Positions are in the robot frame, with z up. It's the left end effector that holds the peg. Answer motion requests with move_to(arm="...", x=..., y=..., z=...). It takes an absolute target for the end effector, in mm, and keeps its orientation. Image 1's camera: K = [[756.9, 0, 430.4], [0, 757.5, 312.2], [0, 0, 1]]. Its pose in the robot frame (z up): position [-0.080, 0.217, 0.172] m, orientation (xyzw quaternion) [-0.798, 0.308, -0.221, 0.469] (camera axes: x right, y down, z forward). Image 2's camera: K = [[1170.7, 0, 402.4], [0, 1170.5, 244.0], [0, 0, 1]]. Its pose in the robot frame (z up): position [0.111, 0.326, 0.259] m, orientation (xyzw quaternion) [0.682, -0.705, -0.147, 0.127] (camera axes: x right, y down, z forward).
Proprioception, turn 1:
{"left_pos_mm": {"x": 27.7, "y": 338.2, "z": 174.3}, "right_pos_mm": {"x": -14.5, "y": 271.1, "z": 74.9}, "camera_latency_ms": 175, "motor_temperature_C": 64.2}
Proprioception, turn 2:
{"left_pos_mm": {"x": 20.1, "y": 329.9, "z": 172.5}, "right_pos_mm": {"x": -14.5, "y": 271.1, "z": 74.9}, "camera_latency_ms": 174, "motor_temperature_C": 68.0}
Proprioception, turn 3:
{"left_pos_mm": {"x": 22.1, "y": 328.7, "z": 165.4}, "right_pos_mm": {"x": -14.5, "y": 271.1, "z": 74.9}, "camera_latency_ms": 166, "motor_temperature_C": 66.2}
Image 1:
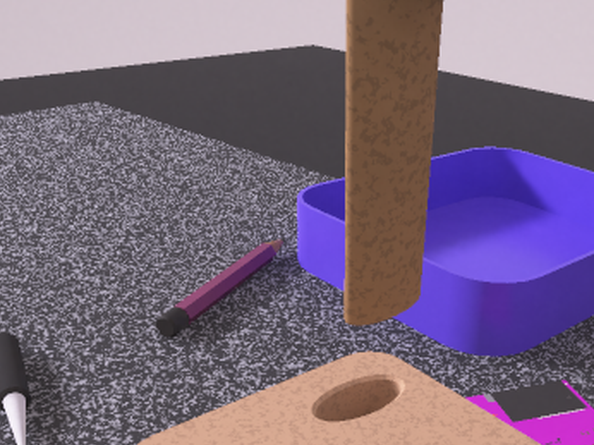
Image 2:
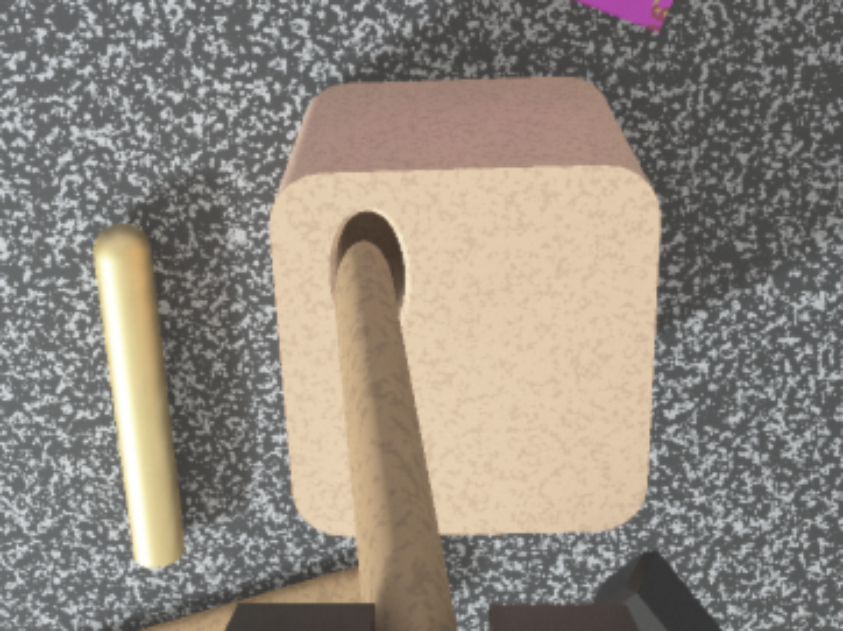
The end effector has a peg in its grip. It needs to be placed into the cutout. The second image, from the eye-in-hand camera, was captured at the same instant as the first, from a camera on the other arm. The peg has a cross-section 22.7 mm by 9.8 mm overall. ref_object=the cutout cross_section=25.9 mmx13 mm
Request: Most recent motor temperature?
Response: 66.2 C
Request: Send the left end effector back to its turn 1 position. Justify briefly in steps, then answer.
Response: Now at {"x": 22.1, "y": 328.7, "z": 165.4}
Move by {"x": 5.6, "y": 9.5, "z": 8.9}
x: 22.1 + 5.6 = 27.7
y: 328.7 + 9.5 = 338.2
z: 165.4 + 8.9 = 174.3
Answer: move_to(arm="left", x=27.7, y=338.2, z=174.3)
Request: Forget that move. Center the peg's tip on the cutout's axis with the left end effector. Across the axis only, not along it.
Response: move_to(arm="left", x=15.6, y=329.3, z=165.4)
